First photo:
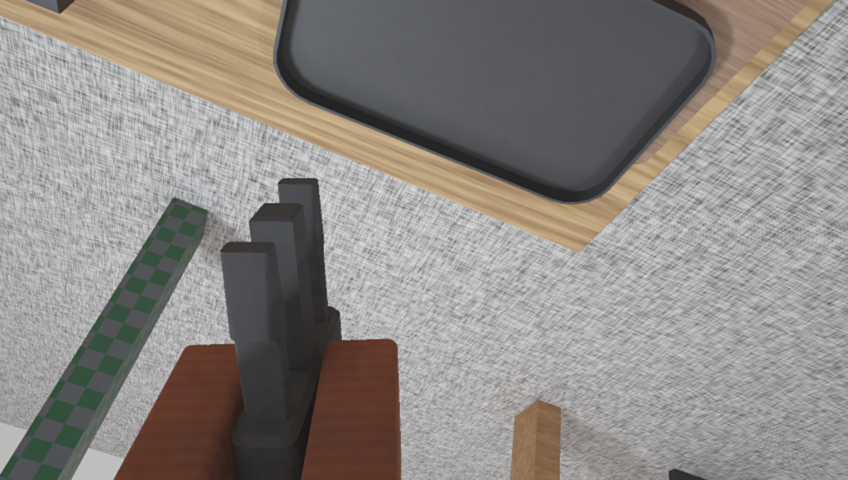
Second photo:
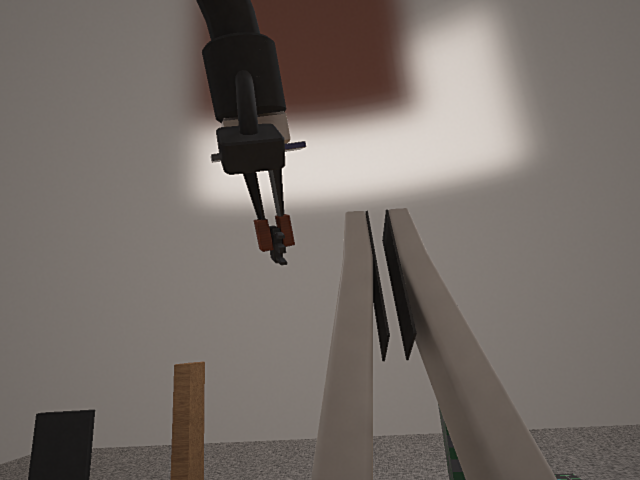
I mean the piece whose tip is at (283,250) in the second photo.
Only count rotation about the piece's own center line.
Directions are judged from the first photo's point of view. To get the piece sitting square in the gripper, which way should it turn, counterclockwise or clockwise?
counterclockwise
